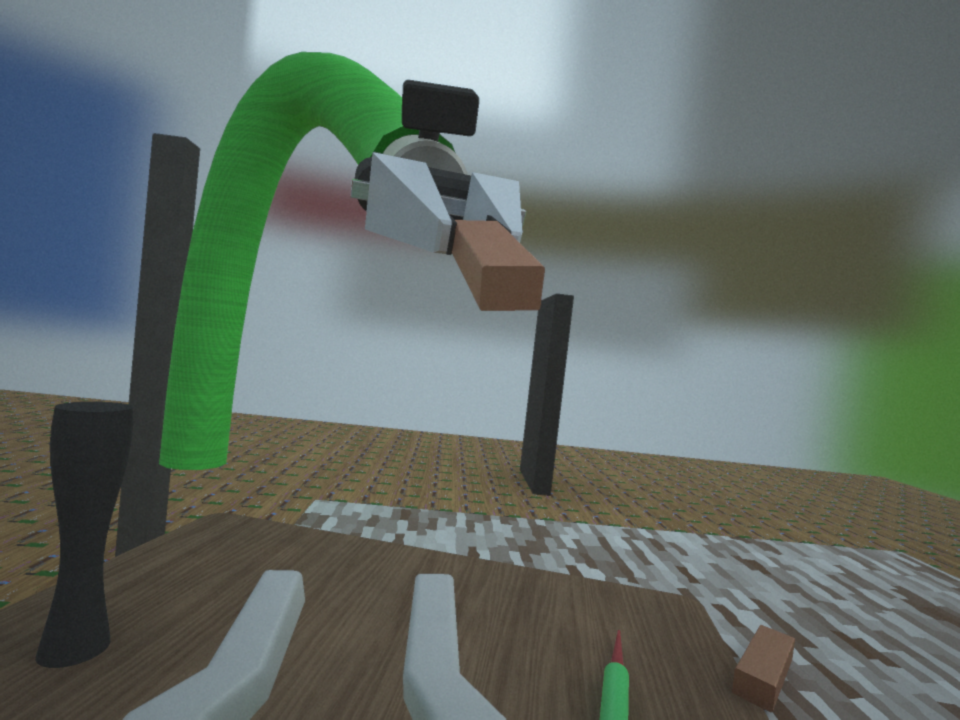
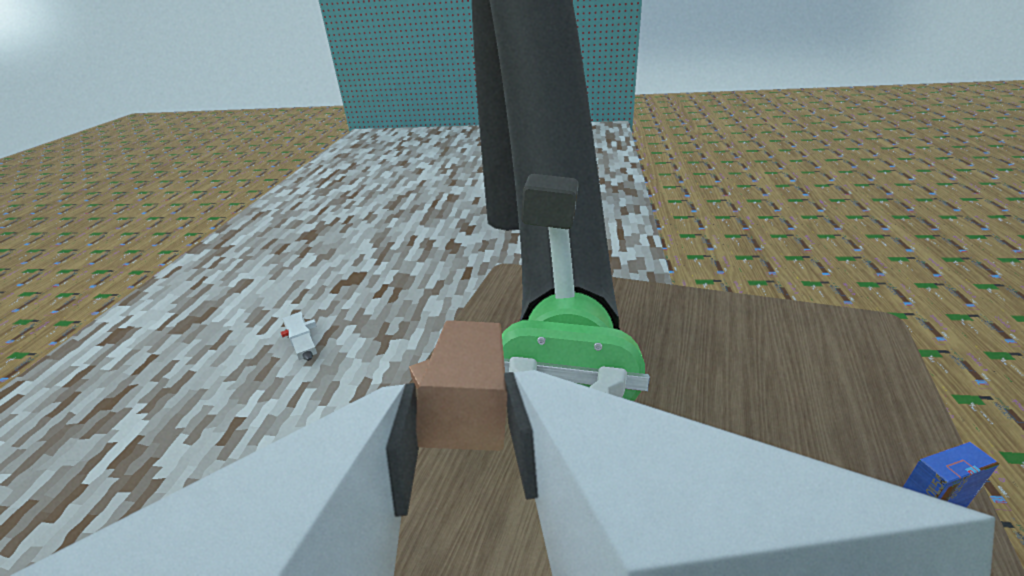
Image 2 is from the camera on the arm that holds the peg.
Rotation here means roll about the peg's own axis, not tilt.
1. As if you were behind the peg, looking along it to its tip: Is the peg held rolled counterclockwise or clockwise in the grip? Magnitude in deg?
clockwise, 8°

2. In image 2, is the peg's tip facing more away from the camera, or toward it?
away

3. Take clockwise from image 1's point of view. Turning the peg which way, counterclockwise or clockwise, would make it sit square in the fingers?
clockwise

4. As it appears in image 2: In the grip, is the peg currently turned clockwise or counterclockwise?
clockwise

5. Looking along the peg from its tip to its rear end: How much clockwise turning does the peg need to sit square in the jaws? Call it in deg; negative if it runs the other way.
8
